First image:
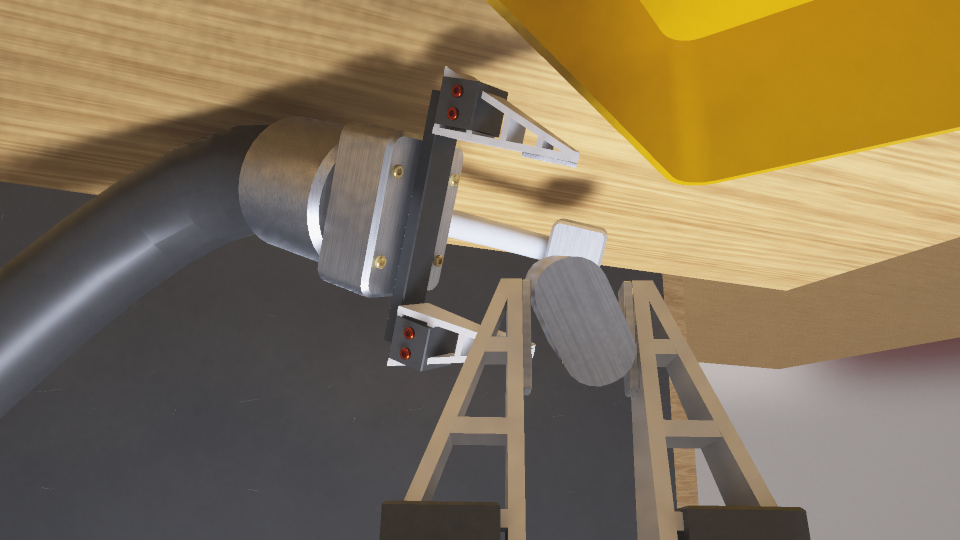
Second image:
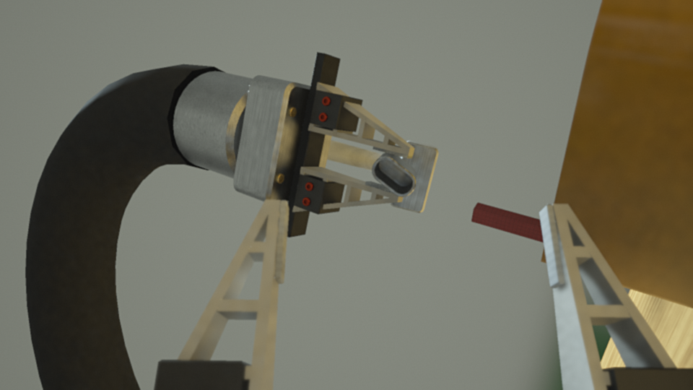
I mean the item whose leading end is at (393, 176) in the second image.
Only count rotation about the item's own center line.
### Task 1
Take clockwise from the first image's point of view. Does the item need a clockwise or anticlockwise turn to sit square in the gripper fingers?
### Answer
Clockwise

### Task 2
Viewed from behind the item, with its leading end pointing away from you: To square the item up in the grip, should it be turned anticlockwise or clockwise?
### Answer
Clockwise

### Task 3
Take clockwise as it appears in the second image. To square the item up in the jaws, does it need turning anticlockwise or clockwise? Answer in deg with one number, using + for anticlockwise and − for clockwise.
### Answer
26

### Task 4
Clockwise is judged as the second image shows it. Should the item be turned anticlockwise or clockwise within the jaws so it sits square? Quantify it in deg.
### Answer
Anticlockwise, 26 deg
